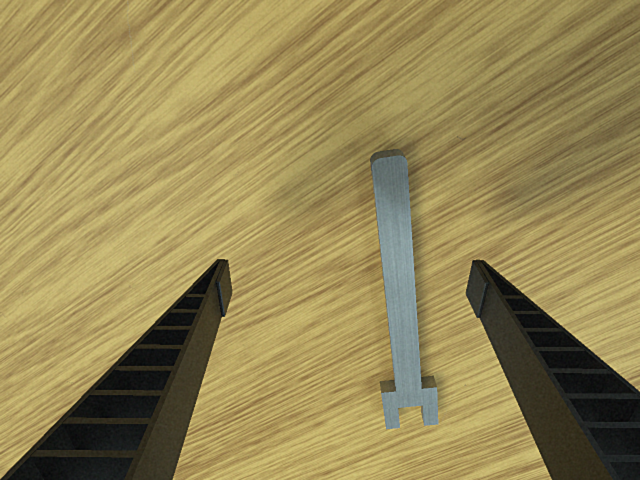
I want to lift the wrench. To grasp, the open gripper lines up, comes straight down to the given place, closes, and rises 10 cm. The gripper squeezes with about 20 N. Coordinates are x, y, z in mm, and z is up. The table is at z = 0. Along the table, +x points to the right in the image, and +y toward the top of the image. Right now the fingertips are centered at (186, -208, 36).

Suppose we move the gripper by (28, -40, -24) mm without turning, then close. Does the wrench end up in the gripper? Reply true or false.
false
